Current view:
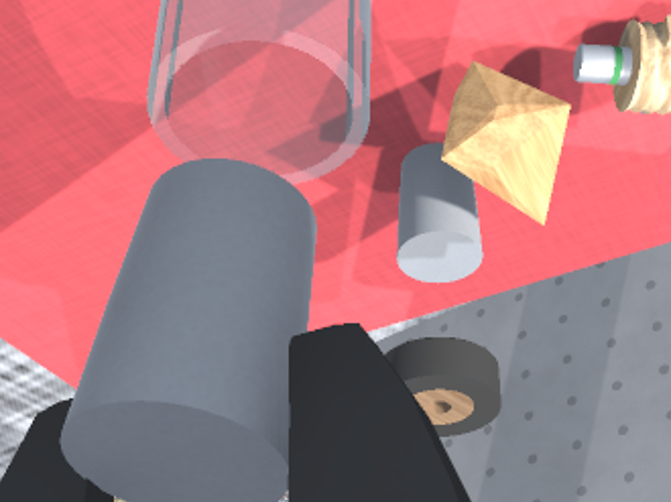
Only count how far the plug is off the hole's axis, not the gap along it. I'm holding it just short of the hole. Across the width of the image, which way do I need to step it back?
To the right.
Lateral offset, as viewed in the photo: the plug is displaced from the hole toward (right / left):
Left
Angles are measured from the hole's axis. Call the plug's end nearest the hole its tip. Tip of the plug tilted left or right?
Right
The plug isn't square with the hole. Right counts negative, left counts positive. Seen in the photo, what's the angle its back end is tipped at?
6.1°
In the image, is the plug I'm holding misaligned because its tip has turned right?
Yes
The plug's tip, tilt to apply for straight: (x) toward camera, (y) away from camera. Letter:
x
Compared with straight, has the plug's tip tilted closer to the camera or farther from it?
Farther from the camera.
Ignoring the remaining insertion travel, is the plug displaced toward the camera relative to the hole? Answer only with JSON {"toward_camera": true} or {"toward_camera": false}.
{"toward_camera": false}
